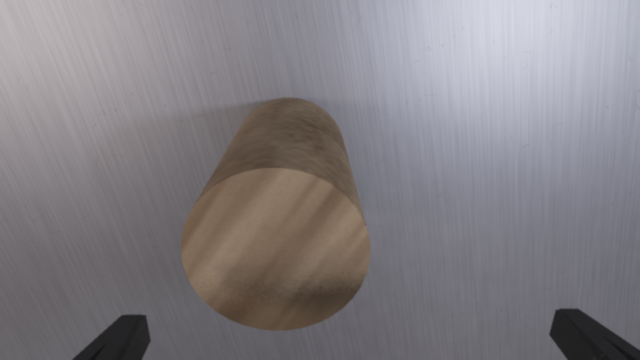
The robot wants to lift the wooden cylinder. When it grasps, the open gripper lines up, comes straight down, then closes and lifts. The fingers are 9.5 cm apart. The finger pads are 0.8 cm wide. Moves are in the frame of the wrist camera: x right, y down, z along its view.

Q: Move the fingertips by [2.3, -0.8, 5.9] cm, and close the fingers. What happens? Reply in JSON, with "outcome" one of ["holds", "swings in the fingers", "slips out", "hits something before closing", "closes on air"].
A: {"outcome": "hits something before closing"}

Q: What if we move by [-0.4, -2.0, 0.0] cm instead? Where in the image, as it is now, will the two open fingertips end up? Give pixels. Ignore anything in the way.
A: [132, 240] and [535, 236]

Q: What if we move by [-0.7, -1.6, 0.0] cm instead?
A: [120, 260] and [524, 256]

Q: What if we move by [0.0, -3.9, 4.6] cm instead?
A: [203, 167] and [478, 166]

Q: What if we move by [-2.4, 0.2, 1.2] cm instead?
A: [76, 317] and [436, 312]

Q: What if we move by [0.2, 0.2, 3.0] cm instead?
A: [195, 299] and [505, 295]
